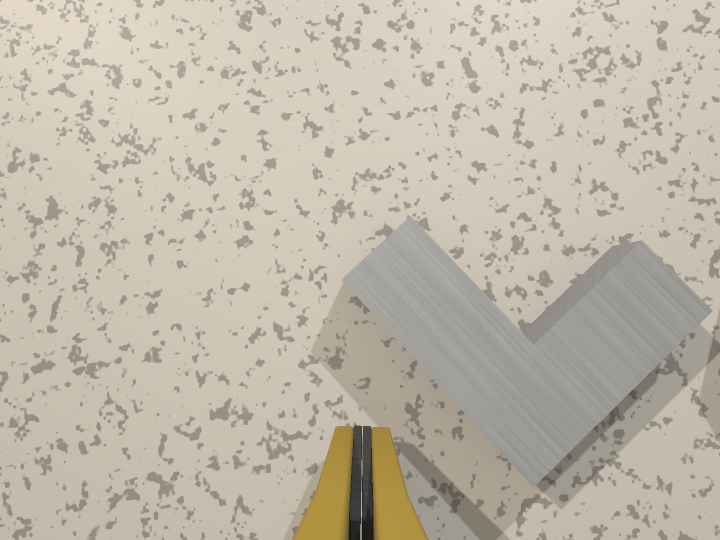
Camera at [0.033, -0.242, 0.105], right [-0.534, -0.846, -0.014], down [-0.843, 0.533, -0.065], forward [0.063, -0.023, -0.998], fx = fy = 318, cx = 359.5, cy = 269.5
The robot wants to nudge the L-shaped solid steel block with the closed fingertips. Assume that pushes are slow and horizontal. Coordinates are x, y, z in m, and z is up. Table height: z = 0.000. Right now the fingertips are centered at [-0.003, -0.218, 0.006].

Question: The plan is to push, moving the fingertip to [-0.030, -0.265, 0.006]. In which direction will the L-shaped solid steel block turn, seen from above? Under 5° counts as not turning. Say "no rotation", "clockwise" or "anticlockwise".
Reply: anticlockwise
